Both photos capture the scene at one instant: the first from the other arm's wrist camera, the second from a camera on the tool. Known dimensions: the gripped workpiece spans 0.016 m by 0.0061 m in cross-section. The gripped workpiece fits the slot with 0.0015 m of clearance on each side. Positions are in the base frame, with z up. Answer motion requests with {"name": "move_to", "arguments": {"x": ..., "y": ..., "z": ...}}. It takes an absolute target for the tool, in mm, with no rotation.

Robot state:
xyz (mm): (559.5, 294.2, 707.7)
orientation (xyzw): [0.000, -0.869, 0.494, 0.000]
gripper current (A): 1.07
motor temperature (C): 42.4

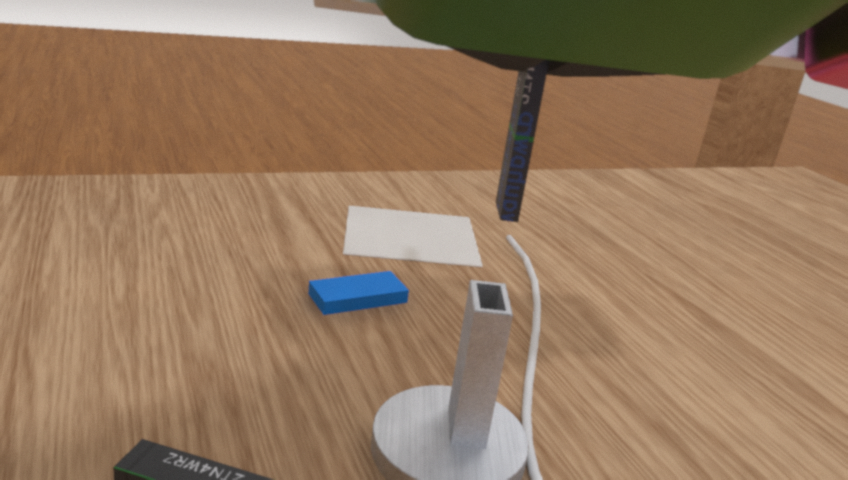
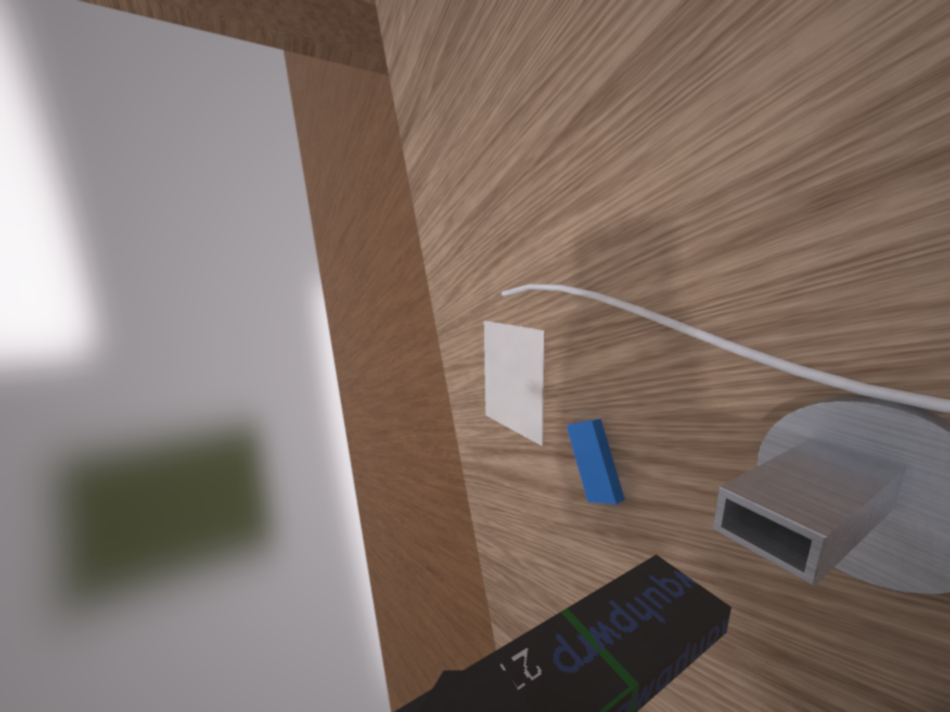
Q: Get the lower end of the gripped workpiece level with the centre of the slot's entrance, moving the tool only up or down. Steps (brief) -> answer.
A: Now at (559.5, 294.2, 707.7)
Move by (0.0, 0.0, -32.7)
x: 559.5 + 0.0 = 559.5
y: 294.2 + 0.0 = 294.2
z: 707.7 - 32.7 = 675.0
=> {"name": "move_to", "arguments": {"x": 559.5, "y": 294.2, "z": 675.0}}

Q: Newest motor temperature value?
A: 42.4 C

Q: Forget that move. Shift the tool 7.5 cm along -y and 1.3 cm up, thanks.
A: {"name": "move_to", "arguments": {"x": 559.5, "y": 219.2, "z": 720.7}}
